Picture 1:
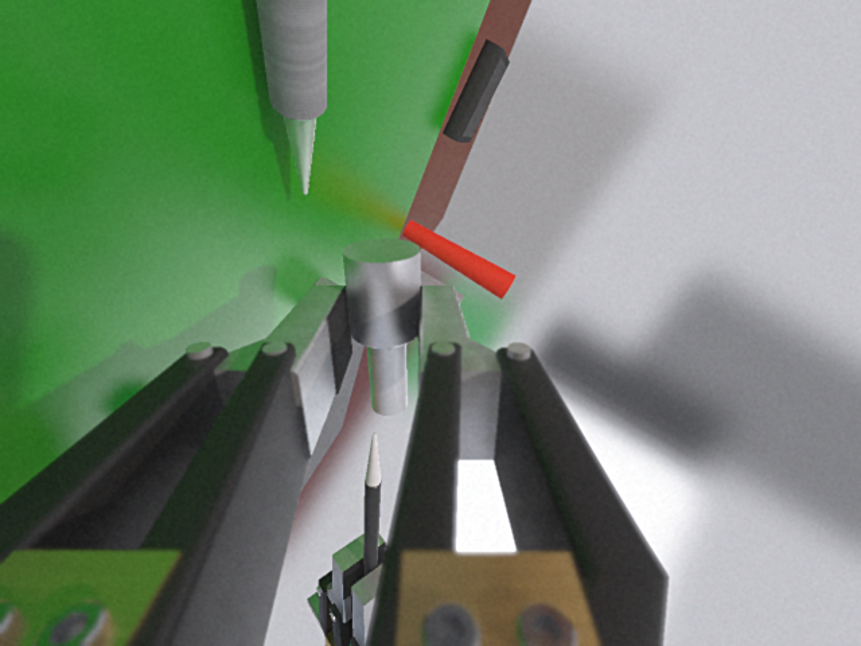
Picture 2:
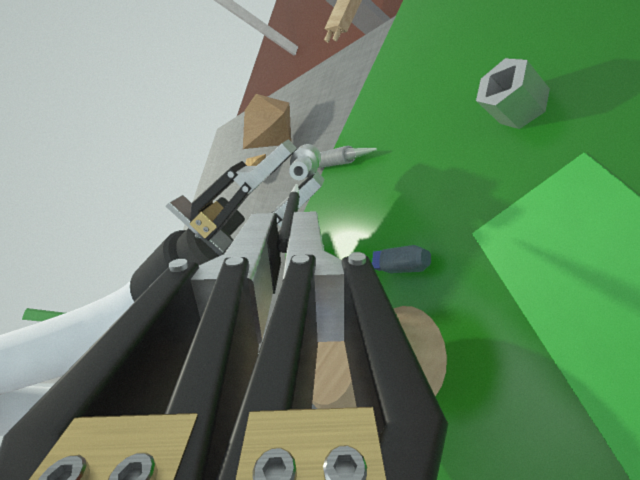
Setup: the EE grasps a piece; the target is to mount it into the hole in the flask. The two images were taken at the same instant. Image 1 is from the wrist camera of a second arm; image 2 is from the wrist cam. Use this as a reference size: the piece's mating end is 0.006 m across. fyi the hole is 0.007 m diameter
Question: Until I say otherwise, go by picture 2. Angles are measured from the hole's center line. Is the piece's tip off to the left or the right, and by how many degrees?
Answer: The left, 5°
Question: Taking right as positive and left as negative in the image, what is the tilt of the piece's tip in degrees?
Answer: -5°
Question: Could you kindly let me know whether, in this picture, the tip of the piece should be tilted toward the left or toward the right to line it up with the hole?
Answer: The tip should be tilted toward the right.
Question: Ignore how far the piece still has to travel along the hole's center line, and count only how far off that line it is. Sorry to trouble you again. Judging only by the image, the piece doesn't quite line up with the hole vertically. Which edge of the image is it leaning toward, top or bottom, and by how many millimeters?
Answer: Bottom, 7.1 mm
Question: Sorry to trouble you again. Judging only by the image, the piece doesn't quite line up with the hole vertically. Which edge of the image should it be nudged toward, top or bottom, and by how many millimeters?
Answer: Top, 7.1 mm
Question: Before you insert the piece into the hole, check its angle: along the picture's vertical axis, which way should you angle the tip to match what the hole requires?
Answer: Down
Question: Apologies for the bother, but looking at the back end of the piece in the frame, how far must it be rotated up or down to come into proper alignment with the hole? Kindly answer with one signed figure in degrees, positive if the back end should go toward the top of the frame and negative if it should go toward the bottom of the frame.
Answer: +2°
